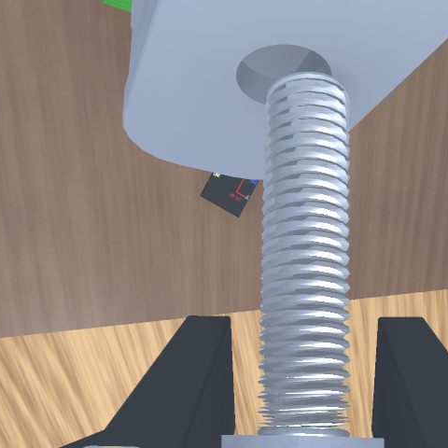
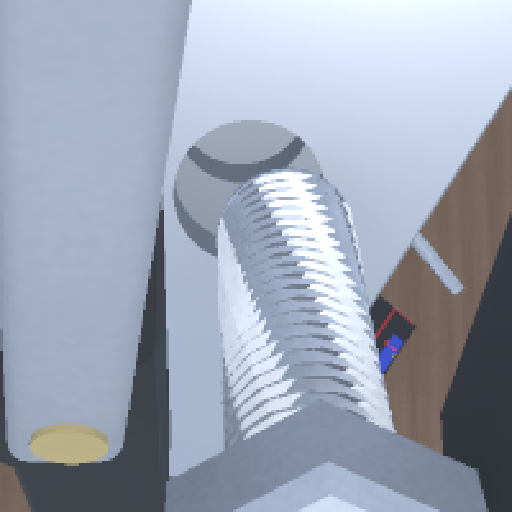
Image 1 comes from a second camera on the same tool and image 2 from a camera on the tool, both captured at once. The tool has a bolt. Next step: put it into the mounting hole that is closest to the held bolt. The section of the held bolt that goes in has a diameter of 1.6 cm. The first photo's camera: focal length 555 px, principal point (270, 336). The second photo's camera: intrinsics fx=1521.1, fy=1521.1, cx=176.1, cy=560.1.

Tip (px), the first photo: (306, 96)
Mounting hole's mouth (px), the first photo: (283, 78)
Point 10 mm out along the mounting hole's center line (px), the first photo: (282, 127)
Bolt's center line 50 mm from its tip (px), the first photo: (304, 358)
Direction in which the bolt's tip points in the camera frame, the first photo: [0.02, -0.98, 0.20]
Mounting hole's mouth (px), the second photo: (248, 194)
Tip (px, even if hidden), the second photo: (284, 229)
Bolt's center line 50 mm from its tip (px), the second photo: (310, 462)
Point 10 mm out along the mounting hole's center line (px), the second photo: (251, 230)
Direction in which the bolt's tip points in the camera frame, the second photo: [0.01, -0.59, 0.80]
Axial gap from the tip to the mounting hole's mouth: 1.1 mm
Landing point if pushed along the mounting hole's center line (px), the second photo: (284, 225)
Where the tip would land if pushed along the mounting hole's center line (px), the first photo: (307, 91)

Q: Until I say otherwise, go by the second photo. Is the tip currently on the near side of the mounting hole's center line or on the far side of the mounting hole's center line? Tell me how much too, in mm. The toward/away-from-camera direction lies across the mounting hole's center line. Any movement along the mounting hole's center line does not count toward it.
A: Far side, 4.4 mm

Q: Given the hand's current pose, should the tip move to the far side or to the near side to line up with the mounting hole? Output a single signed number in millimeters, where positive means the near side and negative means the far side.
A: 4.4

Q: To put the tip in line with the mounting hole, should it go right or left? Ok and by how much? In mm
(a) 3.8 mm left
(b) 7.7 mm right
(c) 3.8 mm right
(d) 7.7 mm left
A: a

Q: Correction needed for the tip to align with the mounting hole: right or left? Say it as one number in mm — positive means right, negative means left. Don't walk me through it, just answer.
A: -3.8
